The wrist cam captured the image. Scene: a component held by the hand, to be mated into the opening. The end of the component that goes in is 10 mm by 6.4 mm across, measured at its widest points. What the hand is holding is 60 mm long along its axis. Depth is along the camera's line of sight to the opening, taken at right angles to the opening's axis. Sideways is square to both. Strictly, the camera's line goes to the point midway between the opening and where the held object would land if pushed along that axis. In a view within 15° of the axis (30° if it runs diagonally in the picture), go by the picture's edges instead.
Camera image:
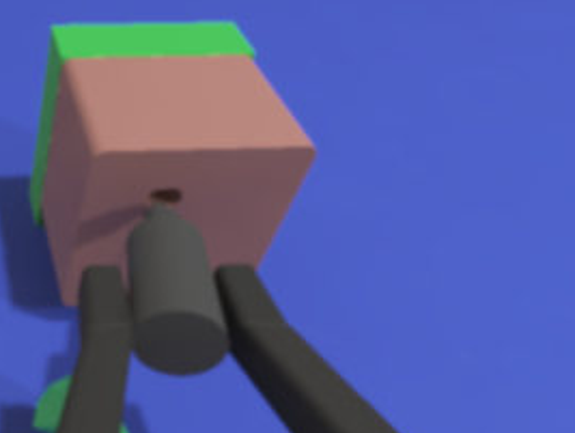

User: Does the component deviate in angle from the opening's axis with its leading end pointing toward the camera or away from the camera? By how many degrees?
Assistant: 16 deg away

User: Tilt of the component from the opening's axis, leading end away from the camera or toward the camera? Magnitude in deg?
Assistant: 16 deg away

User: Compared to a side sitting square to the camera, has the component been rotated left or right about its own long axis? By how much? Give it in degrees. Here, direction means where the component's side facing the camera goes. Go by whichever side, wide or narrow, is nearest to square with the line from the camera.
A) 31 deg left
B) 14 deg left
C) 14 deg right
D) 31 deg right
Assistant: D

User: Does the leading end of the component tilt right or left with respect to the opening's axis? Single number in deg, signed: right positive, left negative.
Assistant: 7

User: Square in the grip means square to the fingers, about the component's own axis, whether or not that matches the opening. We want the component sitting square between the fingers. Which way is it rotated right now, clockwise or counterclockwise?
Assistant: Right now it's rotated clockwise, by 13°.

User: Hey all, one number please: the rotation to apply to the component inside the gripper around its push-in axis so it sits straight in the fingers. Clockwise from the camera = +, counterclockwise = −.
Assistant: -13°

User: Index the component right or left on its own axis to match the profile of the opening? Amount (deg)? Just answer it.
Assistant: 12 deg left
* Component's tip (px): (159, 207)
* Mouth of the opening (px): (164, 197)
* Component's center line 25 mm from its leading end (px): (166, 255)
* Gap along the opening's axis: 0.2 cm
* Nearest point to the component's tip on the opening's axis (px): (166, 203)
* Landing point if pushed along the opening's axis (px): (157, 202)
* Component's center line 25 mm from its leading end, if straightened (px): (185, 270)
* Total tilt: 17 deg
